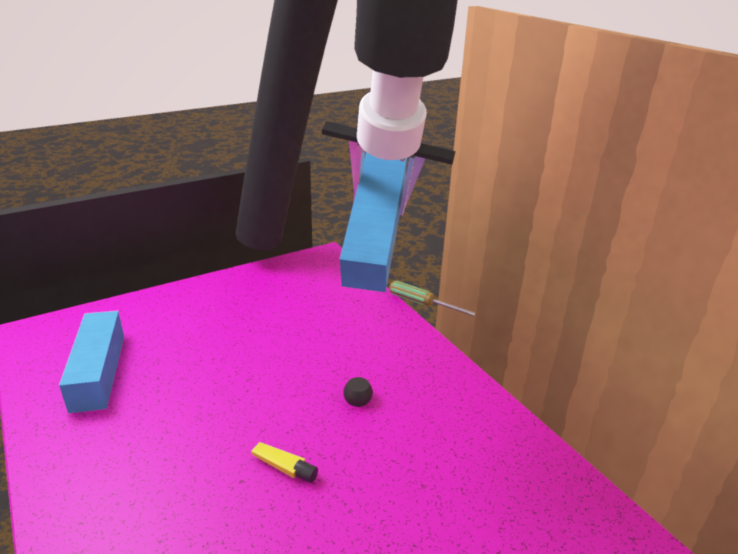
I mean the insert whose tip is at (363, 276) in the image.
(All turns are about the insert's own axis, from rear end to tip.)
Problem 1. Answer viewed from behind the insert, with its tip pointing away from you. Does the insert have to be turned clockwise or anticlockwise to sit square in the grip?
Anticlockwise
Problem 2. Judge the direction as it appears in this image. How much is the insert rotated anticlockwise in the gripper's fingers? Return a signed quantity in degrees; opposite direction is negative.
5
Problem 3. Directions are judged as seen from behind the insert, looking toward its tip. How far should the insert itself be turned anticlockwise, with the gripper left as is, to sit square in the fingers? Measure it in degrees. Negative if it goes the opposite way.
5
